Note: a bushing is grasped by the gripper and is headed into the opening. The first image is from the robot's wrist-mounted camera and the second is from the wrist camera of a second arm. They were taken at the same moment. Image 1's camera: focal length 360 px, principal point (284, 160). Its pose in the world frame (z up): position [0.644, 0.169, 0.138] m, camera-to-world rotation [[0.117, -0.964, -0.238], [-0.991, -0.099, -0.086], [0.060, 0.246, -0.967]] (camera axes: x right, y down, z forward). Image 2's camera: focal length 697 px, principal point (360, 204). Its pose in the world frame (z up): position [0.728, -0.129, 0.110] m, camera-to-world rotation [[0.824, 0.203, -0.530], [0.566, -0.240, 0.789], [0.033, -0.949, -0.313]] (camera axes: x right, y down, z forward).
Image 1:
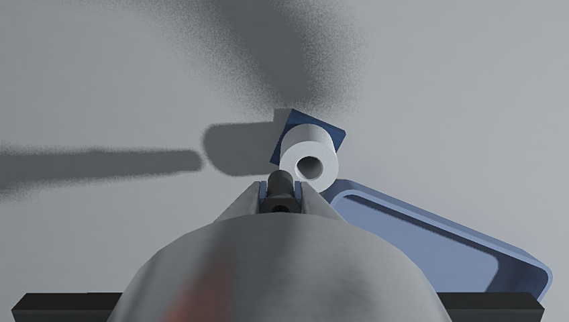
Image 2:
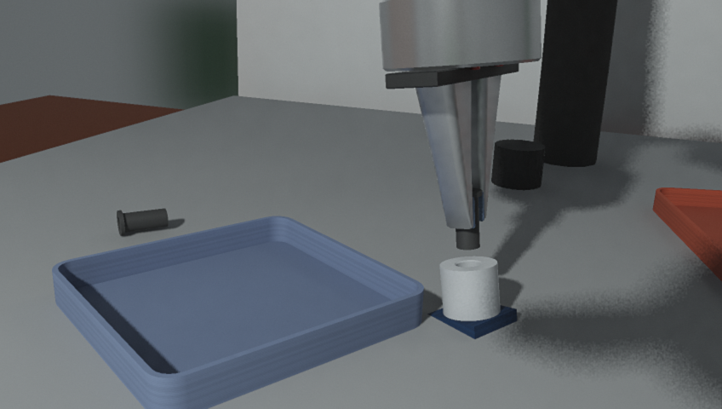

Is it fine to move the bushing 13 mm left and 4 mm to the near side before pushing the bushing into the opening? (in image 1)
Not yet. That move goes the wrong way. Tilt the bushing's tail end 2 degrees to the far side, pivoting on its tip. Shift the bushing 13 mm right and 4 mm to the near side. Then guide it straight in.
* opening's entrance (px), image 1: (308, 168)
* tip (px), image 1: (280, 181)
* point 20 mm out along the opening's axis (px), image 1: (311, 190)
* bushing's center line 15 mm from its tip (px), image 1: (280, 197)
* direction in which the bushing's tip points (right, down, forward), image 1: [-0.01, -0.38, 0.92]
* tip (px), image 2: (468, 246)
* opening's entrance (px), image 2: (468, 263)
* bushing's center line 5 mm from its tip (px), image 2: (467, 236)
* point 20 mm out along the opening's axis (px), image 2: (465, 220)
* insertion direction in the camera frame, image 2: [0.09, 0.98, 0.16]
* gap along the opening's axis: 5 mm
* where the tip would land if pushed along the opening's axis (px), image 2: (468, 256)
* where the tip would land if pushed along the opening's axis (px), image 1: (280, 176)
